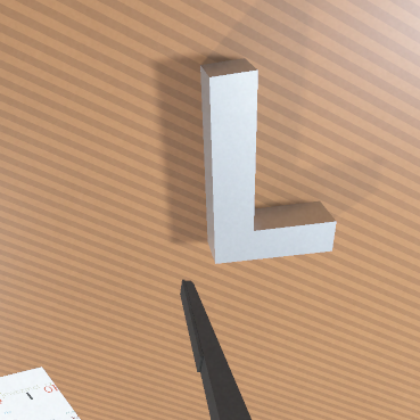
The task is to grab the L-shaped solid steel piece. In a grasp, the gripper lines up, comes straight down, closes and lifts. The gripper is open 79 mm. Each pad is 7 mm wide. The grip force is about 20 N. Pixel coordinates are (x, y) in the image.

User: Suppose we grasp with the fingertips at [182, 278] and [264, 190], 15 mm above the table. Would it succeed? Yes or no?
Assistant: Yes
